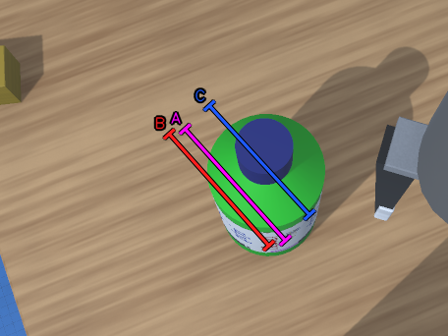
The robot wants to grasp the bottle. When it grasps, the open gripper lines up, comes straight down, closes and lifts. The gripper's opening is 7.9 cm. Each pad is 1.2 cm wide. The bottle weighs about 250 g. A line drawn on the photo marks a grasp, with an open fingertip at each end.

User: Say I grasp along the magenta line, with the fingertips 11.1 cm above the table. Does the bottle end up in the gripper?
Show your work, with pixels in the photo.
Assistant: Open fingertips: (185, 129) and (285, 240)
Way in: clear.
The fingers overlap it by 2.7 cm from their tips.
They meet a corner or a slope.
That's too steep for friction to hold.
Answer: No.
